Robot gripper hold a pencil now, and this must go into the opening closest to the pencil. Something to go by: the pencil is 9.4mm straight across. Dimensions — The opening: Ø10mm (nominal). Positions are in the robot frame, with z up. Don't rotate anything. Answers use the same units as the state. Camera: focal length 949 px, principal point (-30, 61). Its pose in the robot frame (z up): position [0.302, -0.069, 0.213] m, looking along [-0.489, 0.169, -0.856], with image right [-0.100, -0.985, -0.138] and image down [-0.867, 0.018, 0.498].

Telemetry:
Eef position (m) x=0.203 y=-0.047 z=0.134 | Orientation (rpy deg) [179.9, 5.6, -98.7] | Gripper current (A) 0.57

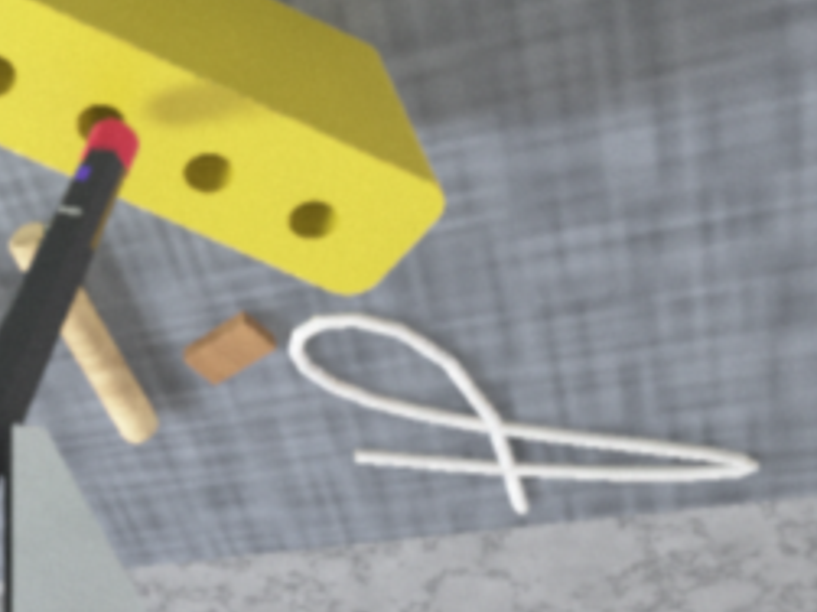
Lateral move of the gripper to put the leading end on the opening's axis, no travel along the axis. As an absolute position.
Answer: x=0.202 y=-0.044 z=0.134
